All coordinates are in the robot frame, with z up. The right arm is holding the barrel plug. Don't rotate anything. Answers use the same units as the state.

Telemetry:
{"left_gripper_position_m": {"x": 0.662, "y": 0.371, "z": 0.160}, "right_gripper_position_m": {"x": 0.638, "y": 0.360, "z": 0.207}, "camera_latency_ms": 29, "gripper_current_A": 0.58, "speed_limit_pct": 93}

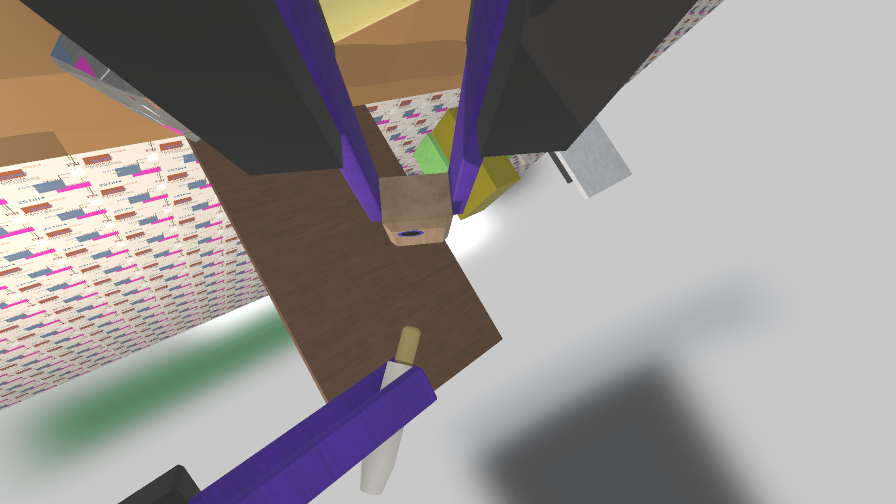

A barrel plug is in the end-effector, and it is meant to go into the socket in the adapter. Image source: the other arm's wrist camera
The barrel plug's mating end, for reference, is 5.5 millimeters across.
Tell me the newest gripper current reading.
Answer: 0.58 A
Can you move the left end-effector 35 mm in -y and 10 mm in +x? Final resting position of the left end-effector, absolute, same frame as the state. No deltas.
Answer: {"x": 0.672, "y": 0.336, "z": 0.160}
